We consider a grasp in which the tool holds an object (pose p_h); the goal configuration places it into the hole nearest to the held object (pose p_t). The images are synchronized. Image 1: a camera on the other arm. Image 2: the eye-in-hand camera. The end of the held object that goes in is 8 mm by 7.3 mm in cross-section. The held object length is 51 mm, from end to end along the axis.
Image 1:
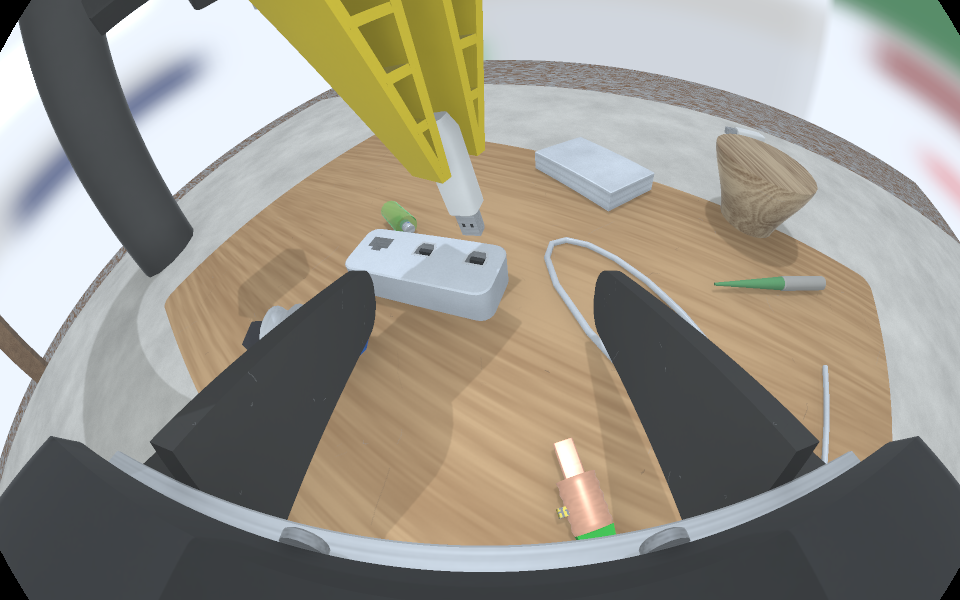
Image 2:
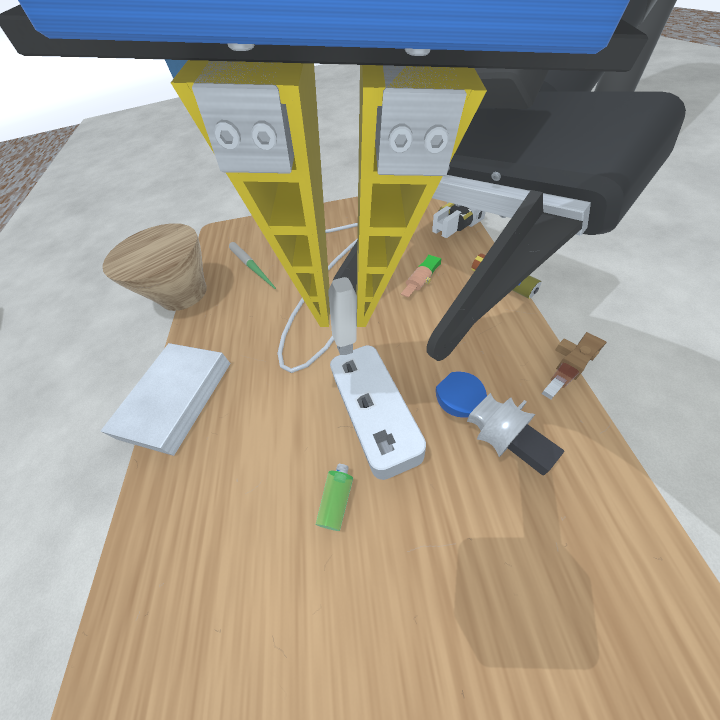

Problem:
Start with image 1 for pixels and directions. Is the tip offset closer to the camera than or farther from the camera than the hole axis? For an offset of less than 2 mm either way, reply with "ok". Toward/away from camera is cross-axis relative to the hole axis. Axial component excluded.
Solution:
ok
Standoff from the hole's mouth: 1.6 cm
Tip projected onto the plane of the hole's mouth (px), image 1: (479, 258)
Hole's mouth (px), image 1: (476, 257)
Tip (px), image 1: (475, 229)

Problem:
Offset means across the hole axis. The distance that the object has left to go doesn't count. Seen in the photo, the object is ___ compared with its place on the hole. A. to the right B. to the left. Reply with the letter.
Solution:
A

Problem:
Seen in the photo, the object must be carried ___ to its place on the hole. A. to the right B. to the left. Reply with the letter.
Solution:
B

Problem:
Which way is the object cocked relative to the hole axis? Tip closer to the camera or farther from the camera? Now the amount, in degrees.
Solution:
2° farther

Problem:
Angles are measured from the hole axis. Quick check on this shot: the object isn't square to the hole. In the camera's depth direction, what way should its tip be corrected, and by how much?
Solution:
Toward the camera, 2°
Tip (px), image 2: (344, 349)

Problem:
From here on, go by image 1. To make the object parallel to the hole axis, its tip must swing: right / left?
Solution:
Left

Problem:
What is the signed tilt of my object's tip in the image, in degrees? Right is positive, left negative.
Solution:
8°
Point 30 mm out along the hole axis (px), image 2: (341, 335)
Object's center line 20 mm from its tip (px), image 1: (460, 190)
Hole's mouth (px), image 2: (349, 367)
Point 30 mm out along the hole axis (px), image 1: (466, 200)
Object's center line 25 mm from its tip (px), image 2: (343, 321)
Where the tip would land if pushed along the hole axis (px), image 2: (348, 365)
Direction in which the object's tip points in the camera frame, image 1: [0.25, 0.58, 0.78]

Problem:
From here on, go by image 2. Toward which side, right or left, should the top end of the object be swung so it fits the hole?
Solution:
left

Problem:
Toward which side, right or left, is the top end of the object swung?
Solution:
right
